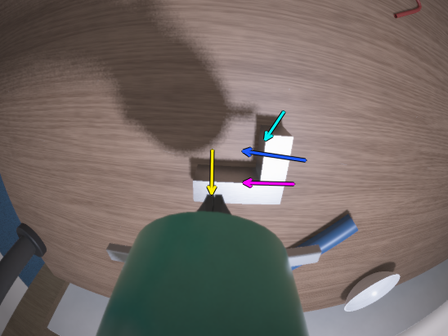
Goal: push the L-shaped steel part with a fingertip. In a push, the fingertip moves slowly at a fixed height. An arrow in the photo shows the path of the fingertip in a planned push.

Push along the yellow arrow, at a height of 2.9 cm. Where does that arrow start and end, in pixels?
From (212, 150) to (211, 193)

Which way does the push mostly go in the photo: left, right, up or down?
down

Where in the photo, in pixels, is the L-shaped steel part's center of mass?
(249, 173)

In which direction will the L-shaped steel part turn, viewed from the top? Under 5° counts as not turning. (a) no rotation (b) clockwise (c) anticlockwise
c
